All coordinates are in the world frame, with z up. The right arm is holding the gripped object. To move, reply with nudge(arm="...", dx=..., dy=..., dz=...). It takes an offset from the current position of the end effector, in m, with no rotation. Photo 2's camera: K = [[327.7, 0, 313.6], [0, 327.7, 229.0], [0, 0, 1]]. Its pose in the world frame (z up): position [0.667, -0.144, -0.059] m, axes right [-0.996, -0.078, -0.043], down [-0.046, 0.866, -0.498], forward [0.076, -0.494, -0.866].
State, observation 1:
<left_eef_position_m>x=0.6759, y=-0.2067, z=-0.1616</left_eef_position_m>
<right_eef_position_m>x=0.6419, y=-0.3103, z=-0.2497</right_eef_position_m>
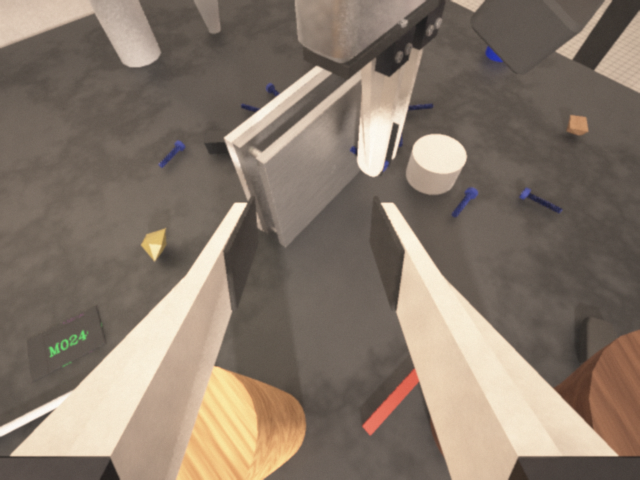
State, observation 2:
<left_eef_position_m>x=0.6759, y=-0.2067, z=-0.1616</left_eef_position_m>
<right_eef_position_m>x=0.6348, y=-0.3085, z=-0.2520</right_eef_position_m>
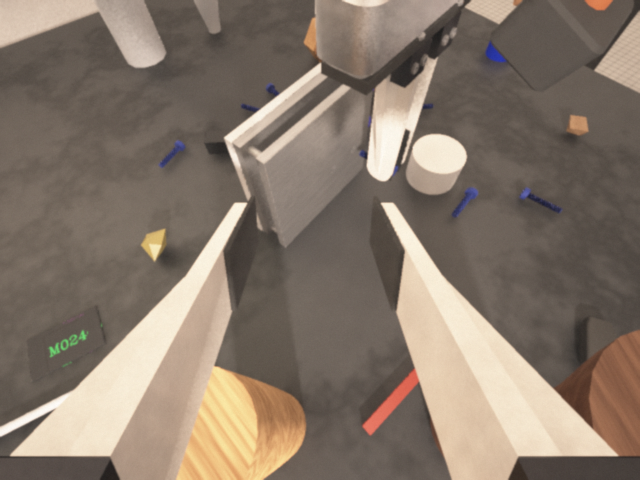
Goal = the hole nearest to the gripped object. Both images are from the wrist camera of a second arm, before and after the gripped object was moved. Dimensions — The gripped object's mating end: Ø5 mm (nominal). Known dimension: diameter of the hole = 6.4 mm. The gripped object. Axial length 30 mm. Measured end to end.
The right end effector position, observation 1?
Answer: x=0.6419, y=-0.3103, z=-0.2497
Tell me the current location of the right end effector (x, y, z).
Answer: x=0.6348, y=-0.3085, z=-0.2520
